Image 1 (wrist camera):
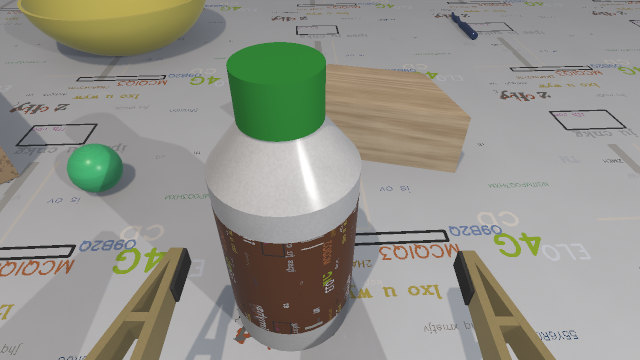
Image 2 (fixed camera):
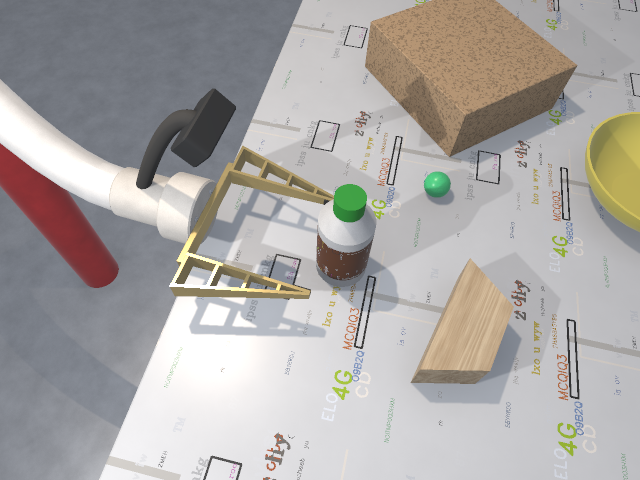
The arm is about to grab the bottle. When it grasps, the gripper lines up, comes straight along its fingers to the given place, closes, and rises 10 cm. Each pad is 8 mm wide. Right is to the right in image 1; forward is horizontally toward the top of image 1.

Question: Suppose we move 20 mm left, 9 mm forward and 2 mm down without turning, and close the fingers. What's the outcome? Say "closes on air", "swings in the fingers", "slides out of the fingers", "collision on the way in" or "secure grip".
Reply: secure grip
